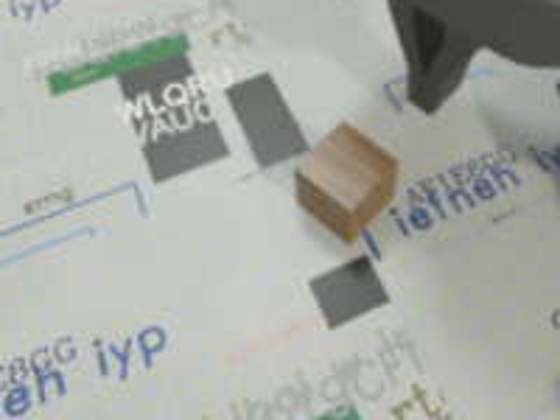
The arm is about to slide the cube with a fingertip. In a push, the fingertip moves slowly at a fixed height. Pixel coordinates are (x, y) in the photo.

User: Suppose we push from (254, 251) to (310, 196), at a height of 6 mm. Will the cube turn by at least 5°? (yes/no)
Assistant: yes
